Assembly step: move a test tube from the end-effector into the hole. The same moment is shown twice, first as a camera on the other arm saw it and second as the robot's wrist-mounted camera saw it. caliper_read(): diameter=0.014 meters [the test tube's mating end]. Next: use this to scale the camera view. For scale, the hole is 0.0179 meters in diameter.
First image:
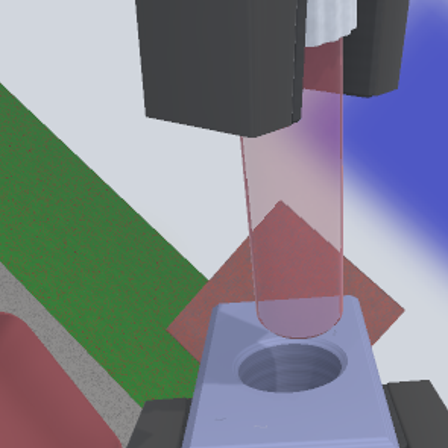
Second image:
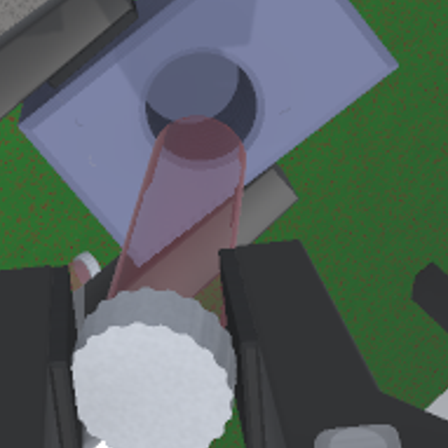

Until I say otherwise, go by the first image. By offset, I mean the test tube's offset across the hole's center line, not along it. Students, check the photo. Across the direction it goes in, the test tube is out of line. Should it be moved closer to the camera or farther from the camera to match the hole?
Farther

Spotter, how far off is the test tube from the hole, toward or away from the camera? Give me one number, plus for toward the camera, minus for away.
+3.7 mm

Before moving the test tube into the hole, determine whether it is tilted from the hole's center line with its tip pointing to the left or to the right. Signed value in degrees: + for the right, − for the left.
-0.8

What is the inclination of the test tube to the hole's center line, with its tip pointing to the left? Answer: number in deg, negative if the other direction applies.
0.8

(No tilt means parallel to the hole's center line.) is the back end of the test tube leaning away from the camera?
no

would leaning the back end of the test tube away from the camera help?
yes
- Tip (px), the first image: [299, 313]
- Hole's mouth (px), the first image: [289, 361]
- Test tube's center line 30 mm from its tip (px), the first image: [291, 146]
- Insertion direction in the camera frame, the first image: [0.08, 0.95, 0.31]
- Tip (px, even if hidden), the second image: [199, 155]
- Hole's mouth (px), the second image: [202, 109]
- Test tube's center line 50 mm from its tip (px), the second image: [152, 377]
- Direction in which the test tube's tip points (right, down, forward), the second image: [0.17, -0.34, 0.92]
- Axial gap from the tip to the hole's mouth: 10.8 mm
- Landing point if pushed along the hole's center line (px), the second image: [193, 134]
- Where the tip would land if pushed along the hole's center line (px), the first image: [303, 371]
